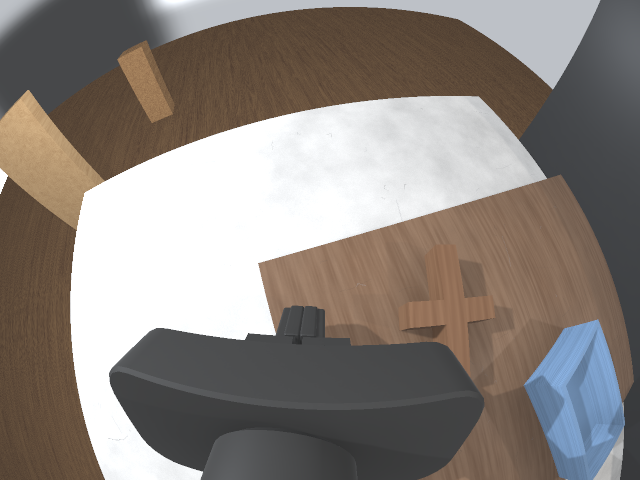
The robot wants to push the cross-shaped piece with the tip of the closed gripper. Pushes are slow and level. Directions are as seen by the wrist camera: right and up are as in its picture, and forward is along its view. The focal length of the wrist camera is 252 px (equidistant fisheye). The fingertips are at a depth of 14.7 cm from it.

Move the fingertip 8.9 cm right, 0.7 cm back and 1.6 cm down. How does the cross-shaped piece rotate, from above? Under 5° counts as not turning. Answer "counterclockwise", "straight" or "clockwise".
counterclockwise

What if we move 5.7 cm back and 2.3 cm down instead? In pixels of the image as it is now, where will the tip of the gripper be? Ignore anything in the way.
(297, 404)
